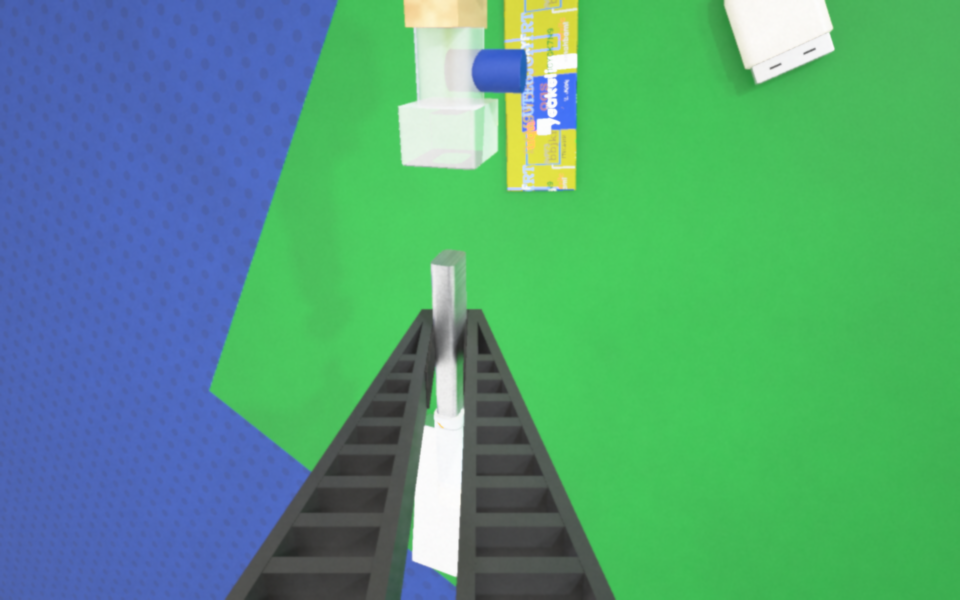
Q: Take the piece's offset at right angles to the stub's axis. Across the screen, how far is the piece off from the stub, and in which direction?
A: 1 mm to the right
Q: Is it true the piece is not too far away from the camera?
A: No
